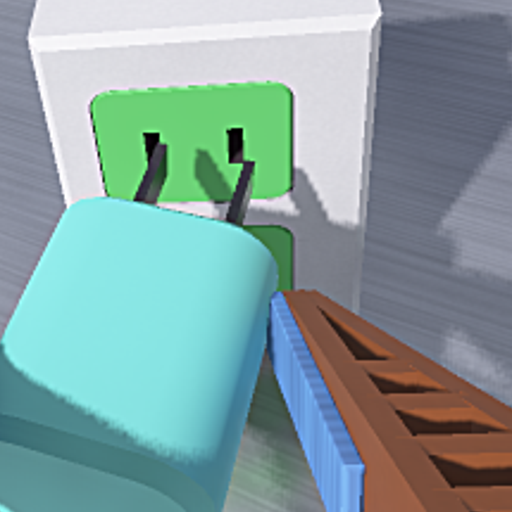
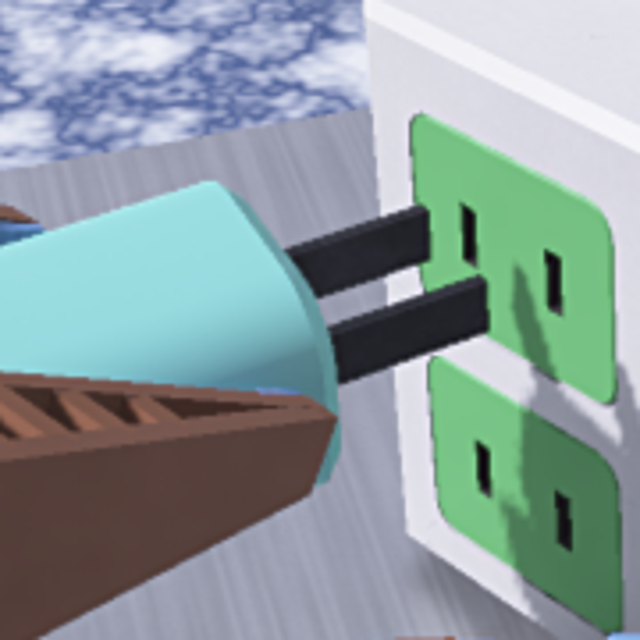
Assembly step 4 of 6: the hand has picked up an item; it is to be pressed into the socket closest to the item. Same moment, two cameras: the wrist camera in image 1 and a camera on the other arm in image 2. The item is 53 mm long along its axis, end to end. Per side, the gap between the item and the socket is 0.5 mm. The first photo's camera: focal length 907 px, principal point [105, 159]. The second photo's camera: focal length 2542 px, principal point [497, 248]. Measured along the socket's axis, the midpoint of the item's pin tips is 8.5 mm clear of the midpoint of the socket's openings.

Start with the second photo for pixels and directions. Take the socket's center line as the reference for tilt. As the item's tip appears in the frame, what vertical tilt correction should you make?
Tip tilted up
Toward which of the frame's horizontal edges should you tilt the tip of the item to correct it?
Toward the top edge
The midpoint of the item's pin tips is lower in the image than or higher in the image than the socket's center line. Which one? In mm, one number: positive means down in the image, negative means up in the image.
-2
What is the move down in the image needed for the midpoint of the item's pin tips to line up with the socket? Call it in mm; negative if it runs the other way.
2
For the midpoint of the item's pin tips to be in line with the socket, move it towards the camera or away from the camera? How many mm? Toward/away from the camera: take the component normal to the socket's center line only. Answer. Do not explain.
away, 4 mm
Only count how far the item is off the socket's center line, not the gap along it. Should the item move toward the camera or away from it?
away
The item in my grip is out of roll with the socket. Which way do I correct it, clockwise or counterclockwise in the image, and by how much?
Counterclockwise, by 5°.
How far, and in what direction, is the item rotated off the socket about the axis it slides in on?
5 degrees clockwise
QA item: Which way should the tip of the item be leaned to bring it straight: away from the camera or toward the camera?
The tip should be leaned 13° away from the camera.
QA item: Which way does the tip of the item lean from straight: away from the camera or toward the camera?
The tip leans 13° toward the camera.
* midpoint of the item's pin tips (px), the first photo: [206, 165]
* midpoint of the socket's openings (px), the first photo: [194, 148]
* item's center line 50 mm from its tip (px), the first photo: [88, 480]
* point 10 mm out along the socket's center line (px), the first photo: [193, 193]
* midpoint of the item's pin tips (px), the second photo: [458, 266]
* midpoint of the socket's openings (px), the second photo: [510, 259]
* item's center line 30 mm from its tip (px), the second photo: [169, 364]
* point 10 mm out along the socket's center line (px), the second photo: [435, 298]
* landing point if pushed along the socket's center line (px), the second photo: [522, 232]
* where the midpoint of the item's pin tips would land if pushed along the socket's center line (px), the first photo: [205, 127]
